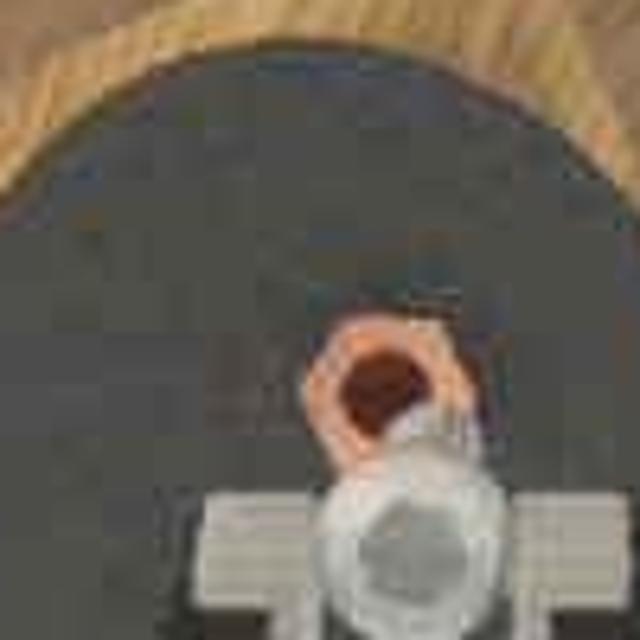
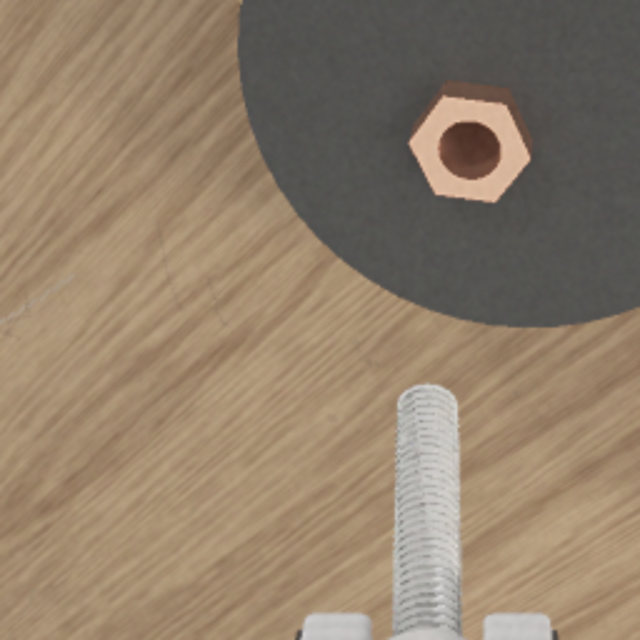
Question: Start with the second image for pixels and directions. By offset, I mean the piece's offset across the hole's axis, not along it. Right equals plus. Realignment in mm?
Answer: -0.9 mm

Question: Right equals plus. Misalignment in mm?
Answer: 0.9 mm

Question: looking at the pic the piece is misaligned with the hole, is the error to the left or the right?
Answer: to the right

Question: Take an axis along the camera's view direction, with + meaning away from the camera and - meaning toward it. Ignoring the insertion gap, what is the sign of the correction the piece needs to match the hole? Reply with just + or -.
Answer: -

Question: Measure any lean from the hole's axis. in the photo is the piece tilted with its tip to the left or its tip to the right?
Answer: left

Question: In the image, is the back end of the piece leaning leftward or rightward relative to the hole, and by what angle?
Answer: Rightward, 7°

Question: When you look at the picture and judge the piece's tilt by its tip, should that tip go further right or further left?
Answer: The tip should go further right.

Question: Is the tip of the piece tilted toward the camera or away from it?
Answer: toward
